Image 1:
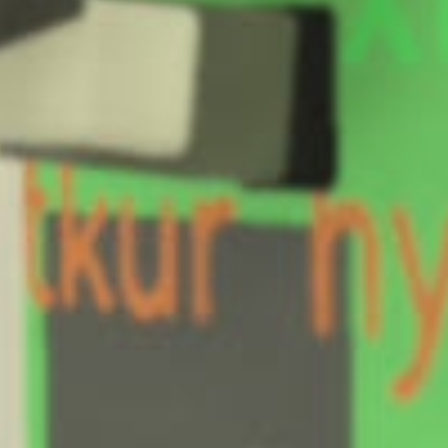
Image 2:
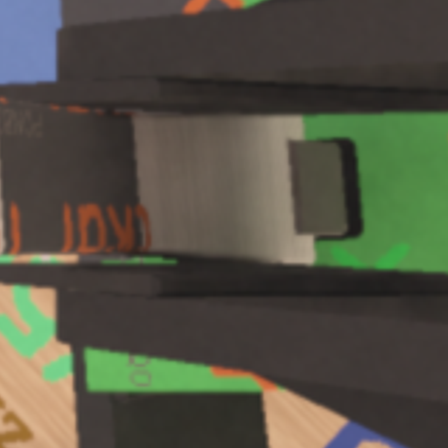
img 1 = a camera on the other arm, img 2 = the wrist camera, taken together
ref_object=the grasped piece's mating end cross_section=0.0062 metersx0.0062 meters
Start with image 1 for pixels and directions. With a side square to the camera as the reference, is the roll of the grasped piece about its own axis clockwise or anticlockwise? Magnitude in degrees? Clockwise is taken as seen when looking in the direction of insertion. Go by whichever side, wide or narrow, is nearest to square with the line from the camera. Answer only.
Anticlockwise, 4.2°
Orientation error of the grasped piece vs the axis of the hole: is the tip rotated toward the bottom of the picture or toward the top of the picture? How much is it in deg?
Down, 6.5°
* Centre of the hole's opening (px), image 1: [285, 98]
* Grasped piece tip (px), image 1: [244, 99]
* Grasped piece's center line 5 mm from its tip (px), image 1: [125, 83]
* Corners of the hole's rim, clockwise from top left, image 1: [235, 10], [335, 5], [337, 190], [237, 187]
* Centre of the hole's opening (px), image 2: [310, 190]
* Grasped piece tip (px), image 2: [298, 191]
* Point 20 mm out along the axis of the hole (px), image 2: [162, 187]
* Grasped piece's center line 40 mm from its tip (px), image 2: [35, 180]
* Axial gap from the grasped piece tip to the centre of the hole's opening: 2 mm
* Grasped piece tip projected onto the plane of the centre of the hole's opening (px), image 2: [310, 191]
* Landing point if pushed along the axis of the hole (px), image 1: [286, 98]
